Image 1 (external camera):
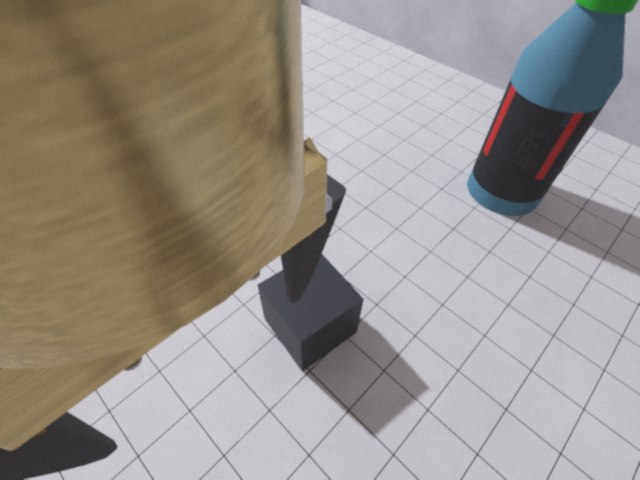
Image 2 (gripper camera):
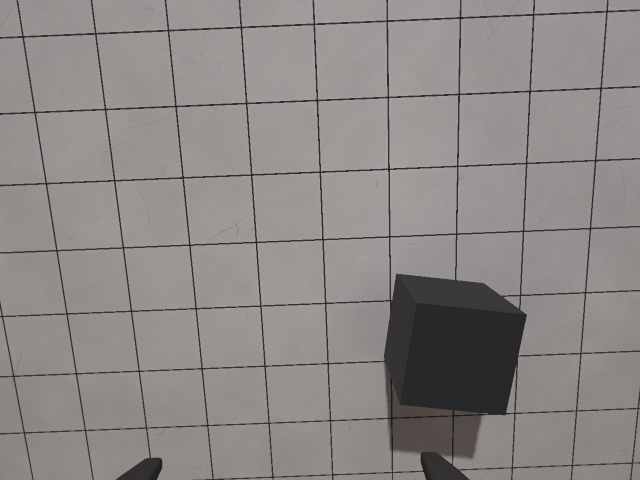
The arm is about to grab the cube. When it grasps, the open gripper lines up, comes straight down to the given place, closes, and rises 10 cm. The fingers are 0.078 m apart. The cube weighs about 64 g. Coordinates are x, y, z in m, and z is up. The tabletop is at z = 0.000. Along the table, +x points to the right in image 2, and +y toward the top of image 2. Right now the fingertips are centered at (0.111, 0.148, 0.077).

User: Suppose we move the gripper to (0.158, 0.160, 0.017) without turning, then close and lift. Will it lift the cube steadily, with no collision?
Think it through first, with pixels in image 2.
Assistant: Open fingertips: (317, 343) and (495, 339)
Their height above the table: 0.017 m
Way in: clear.
The fingers overlap it by 0.025 m from their tips.
Width at the pads: 0.041 m
Once gripped, the pads press on it about 5° from head-on.
Weight: about 64 g
Center of mass: (445, 338), 0.003 m horizontally from the middle of where it's gripped
The pads can hold that.
Answer: Yes

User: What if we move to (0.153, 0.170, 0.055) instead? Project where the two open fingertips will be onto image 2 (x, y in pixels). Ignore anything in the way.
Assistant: (303, 362) and (530, 357)

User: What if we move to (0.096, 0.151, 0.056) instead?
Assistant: (140, 415) and (362, 410)

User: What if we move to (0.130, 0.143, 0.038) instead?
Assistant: (245, 407) and (443, 403)

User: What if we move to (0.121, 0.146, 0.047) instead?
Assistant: (218, 413) and (428, 409)

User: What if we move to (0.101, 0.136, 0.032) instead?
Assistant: (179, 414) and (369, 410)

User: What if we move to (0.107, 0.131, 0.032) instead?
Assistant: (195, 424) and (383, 420)

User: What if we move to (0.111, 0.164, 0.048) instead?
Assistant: (187, 370) and (403, 365)
